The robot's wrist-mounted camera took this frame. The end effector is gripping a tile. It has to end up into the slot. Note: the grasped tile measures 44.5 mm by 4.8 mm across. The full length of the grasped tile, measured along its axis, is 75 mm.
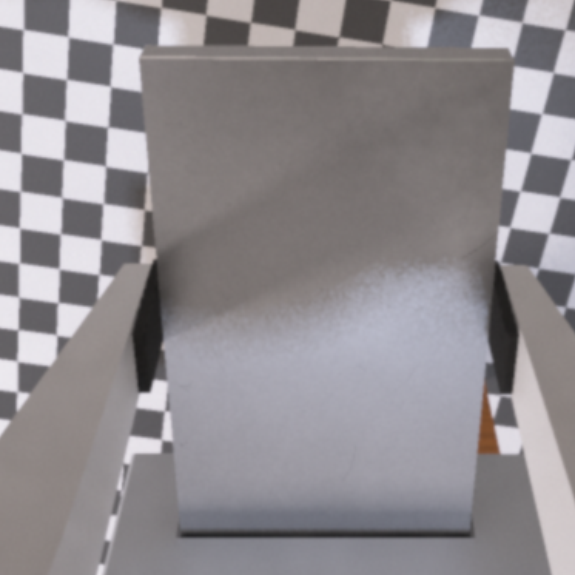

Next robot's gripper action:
It's lined up and straight, so push it straight in.
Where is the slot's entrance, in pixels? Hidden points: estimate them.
[325, 523]
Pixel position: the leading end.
[325, 523]
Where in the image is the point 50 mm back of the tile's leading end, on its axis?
[326, 235]
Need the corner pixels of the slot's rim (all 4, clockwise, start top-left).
[183, 512], [467, 513], [471, 535], [180, 535]
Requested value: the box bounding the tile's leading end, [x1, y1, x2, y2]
[180, 512, 469, 533]
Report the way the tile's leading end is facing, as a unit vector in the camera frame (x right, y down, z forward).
[-0.01, 0.85, 0.53]
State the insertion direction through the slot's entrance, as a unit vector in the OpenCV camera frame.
[-0.01, 0.85, 0.53]
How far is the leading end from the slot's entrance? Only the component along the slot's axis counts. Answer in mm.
0 mm
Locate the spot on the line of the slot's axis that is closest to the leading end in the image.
[325, 523]
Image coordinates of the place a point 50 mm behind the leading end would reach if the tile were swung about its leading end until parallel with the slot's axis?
[326, 235]
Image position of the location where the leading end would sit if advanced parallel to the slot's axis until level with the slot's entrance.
[325, 523]
